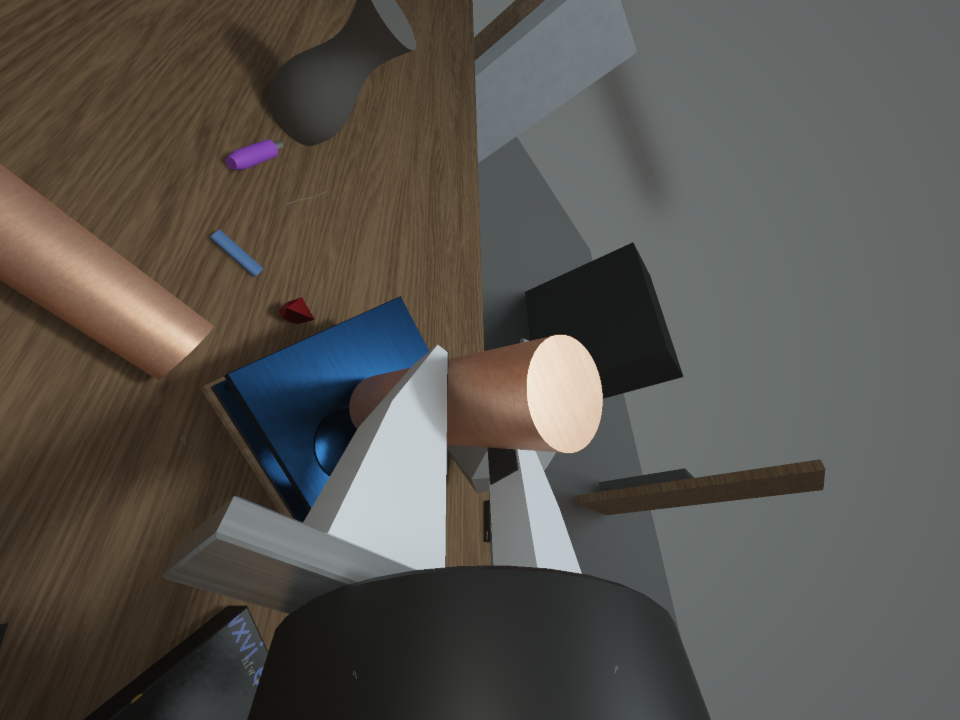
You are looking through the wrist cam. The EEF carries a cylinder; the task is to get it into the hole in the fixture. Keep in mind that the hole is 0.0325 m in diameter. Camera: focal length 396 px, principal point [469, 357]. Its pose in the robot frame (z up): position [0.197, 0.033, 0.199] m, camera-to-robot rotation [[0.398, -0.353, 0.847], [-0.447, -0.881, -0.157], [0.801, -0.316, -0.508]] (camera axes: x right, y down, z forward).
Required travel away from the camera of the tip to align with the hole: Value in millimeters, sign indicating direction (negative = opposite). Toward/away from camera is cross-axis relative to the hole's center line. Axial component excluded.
-13

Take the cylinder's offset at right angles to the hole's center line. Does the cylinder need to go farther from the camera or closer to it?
Closer to the camera, by 13 mm.

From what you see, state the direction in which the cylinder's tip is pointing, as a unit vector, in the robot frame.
[0.37, 0.04, -0.93]

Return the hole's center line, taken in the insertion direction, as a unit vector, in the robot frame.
[0.29, 0.00, -0.96]

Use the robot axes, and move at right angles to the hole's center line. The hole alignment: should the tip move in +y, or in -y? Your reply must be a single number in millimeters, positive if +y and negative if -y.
-8

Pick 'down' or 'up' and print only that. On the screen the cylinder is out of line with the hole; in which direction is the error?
up

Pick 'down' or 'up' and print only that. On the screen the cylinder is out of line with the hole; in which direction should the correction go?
down

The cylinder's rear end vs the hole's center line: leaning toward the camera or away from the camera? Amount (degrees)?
Toward, 3°

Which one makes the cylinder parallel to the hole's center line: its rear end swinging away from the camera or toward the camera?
Away
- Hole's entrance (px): [351, 442]
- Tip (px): [380, 406]
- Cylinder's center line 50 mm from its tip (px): [438, 402]
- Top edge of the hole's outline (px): [347, 408]
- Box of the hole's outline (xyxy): [316, 408, 382, 479]
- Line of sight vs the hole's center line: 24°
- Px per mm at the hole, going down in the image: 2.2
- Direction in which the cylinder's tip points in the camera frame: [-0.61, 0.13, 0.78]
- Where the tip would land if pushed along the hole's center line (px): [372, 408]
